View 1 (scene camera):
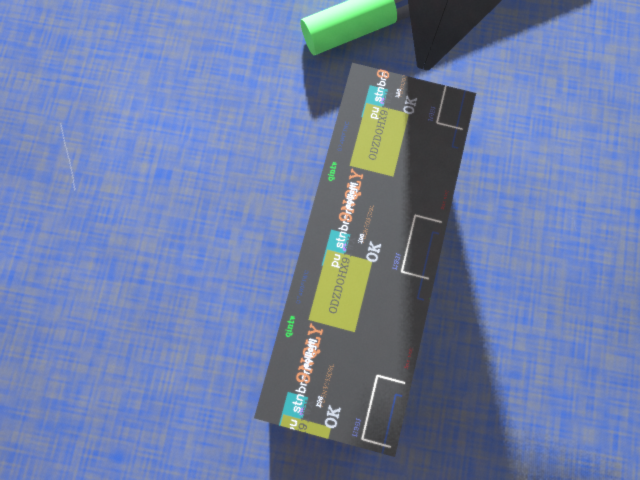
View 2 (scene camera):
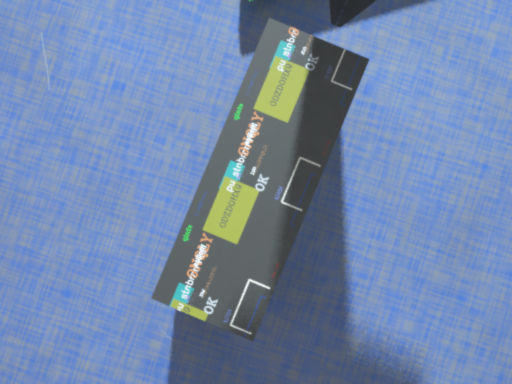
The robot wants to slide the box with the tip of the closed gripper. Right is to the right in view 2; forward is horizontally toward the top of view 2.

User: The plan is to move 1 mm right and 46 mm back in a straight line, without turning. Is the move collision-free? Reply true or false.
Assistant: false
